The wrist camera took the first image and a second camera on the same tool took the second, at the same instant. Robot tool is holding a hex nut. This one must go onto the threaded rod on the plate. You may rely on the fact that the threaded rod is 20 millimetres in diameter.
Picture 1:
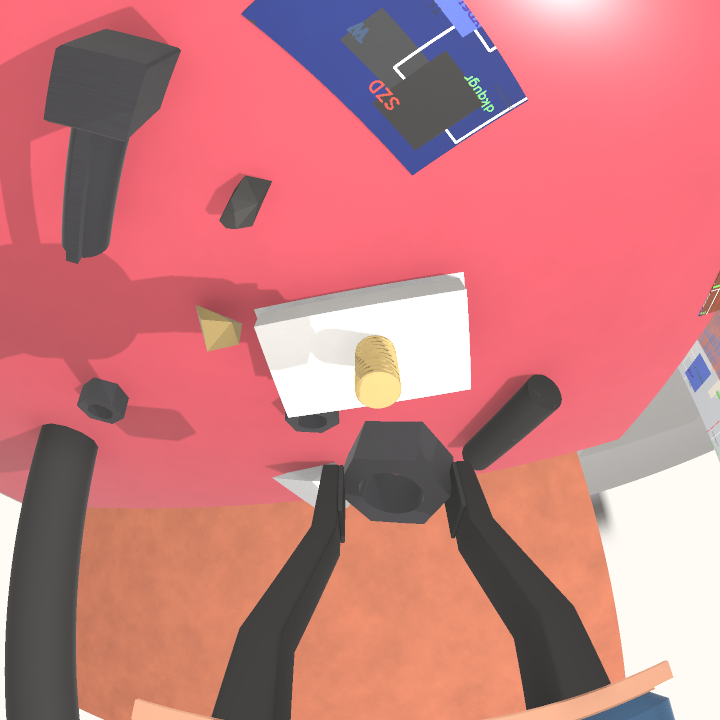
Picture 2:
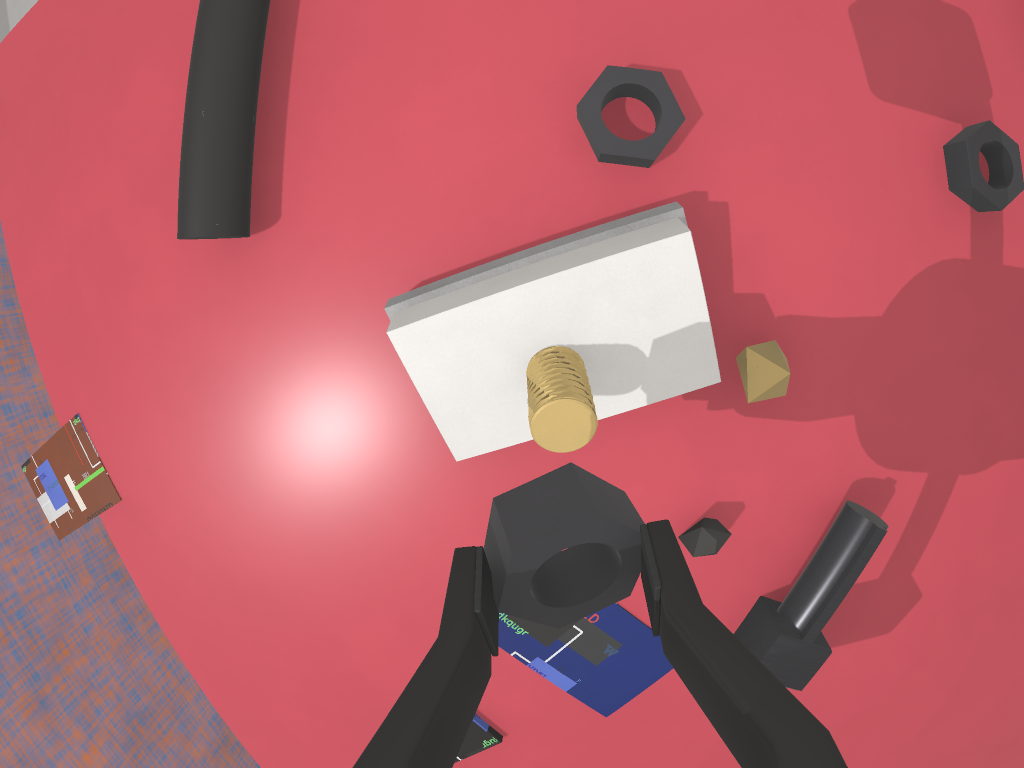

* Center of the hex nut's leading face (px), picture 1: [399, 455]
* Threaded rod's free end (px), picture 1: [378, 391]
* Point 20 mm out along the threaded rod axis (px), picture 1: [381, 424]
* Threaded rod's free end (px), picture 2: [564, 427]
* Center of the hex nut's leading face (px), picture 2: [553, 524]
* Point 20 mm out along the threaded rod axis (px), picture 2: [570, 475]
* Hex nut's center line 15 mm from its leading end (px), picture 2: [573, 570]
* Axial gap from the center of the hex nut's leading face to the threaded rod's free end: 36.2 mm
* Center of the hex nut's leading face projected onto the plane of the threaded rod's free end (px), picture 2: [544, 430]
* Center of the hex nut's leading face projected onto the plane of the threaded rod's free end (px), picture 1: [391, 391]
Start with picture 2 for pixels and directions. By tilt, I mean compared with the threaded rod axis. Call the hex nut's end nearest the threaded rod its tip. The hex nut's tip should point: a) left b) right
b
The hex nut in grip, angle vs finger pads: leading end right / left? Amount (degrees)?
Left, 14°
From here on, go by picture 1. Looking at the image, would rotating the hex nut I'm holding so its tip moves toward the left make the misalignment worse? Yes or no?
No
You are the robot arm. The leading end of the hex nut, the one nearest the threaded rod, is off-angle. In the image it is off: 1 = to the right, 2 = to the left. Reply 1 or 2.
1
